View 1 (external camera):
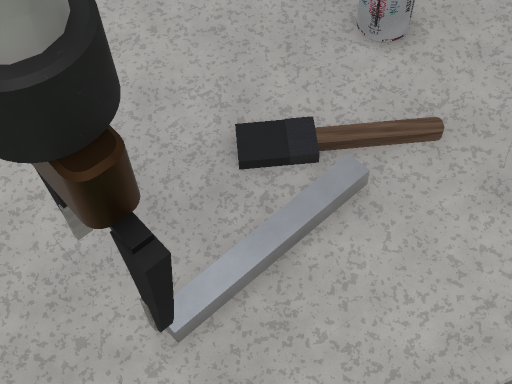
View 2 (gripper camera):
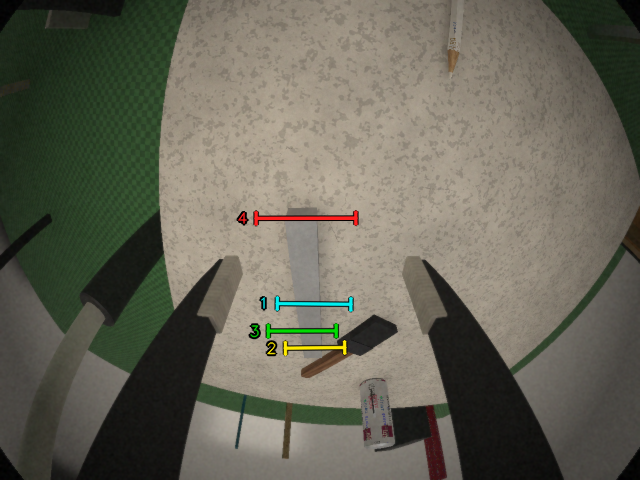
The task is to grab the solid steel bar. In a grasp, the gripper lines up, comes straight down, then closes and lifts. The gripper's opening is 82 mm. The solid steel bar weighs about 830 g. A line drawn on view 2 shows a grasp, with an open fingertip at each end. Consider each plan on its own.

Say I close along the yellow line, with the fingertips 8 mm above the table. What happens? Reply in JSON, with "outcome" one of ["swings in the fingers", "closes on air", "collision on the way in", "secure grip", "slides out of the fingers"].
{"outcome": "collision on the way in"}

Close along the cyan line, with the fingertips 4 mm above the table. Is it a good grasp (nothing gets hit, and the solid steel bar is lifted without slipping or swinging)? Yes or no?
Yes
